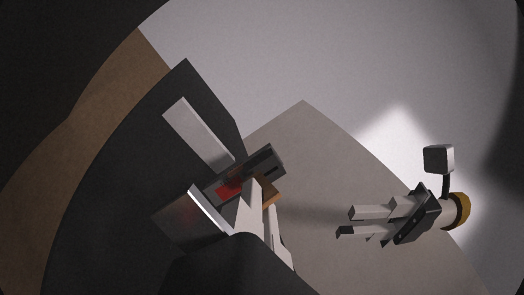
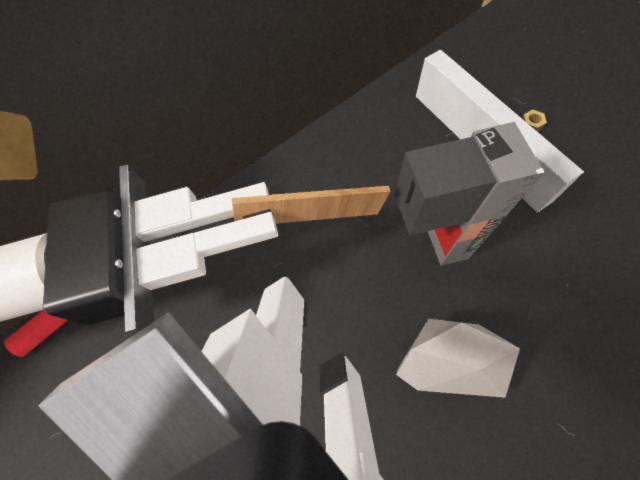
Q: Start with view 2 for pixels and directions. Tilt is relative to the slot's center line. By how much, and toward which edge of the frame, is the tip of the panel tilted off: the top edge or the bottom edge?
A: 8° toward the bottom edge
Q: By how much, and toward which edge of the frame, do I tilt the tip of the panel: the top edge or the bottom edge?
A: 8° toward the top edge
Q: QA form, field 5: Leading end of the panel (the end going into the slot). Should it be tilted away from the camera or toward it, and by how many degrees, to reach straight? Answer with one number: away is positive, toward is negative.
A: -8°
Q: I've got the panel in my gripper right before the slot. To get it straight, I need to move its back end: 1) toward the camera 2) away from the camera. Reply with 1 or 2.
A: 2
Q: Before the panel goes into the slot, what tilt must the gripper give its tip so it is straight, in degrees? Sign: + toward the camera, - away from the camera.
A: +8°
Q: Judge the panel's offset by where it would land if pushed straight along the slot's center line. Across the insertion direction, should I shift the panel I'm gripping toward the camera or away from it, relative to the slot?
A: I should shift it toward the camera.
